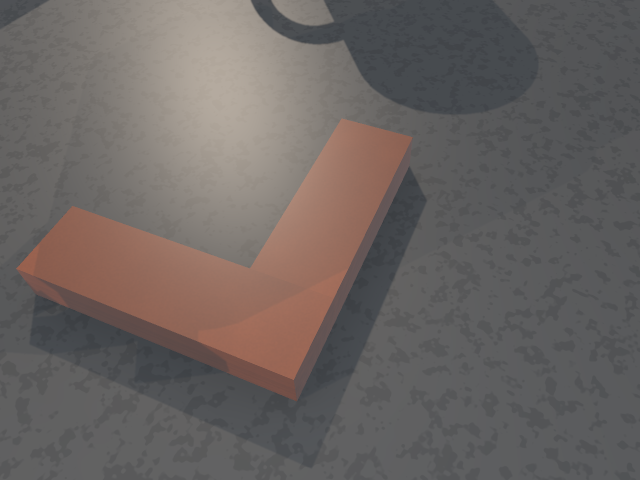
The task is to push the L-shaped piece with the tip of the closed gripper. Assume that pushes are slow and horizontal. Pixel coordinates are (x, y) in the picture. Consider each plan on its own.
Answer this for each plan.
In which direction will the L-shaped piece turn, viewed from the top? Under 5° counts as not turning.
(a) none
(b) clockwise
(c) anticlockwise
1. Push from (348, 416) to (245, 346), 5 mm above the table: b
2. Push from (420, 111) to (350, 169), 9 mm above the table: a
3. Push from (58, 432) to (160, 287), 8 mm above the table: b
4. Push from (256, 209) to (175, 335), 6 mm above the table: c
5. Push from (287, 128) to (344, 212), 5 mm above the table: b
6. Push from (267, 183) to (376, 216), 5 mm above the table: b
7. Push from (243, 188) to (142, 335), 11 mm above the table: c
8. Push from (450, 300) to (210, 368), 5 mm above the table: b
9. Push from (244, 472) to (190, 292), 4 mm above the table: b
